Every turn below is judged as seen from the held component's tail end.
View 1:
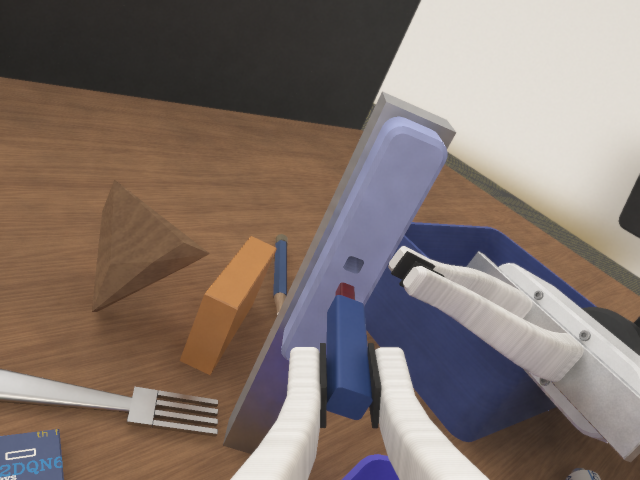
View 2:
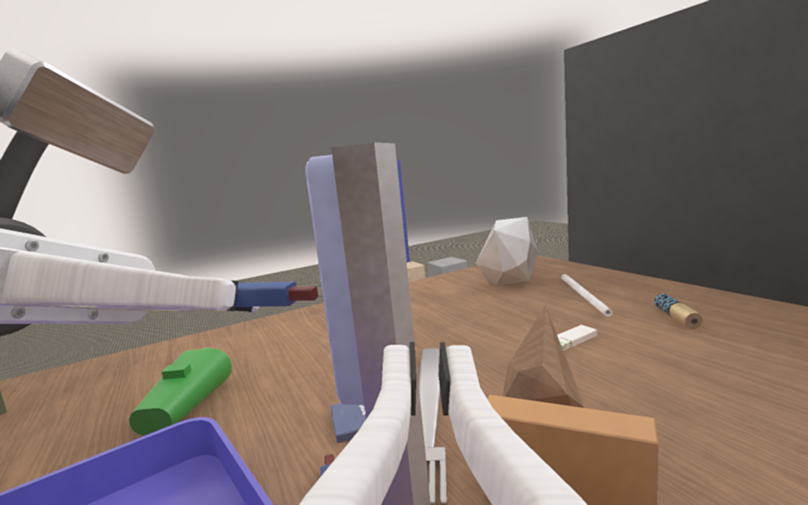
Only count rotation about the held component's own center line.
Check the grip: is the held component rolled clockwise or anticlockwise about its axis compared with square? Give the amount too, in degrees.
clockwise, 22°
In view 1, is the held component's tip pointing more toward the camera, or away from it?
away
